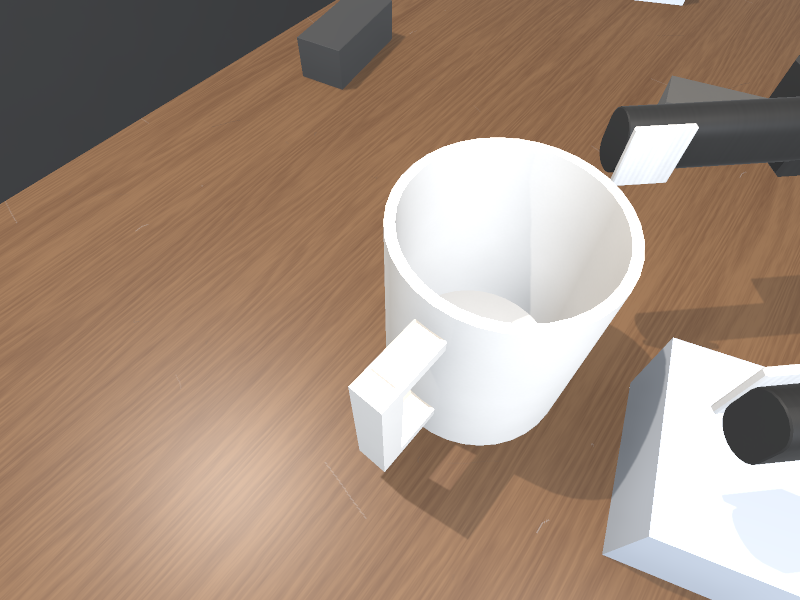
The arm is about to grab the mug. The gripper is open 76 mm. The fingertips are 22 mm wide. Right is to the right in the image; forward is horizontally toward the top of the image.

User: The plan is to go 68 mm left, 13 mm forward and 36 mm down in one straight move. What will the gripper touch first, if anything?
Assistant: The mug
